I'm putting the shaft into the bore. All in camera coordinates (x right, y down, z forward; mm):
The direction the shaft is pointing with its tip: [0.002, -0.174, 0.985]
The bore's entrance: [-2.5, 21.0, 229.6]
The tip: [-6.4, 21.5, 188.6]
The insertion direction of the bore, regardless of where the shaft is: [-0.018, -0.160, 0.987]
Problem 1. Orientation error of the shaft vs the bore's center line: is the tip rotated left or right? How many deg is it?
1° right

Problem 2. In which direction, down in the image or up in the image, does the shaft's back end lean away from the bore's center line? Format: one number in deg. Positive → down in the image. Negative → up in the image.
1

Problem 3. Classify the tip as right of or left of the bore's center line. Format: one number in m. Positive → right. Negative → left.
-0.0046

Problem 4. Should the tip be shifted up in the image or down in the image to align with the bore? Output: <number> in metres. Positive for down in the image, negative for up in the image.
0.0060
